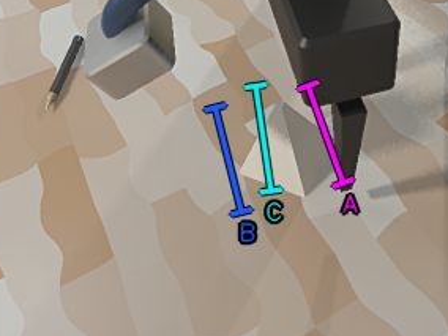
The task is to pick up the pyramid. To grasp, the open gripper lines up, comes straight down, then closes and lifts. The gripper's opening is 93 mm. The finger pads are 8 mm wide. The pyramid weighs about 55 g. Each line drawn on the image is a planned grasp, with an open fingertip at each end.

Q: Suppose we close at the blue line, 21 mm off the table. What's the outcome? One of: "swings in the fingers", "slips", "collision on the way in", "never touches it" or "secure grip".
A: never touches it
